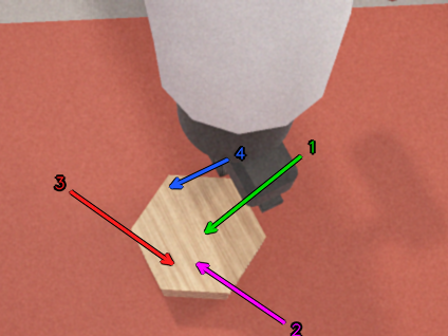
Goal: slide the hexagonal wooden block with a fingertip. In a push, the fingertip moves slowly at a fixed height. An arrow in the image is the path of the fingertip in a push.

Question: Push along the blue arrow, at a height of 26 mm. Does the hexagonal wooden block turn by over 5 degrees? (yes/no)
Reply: yes
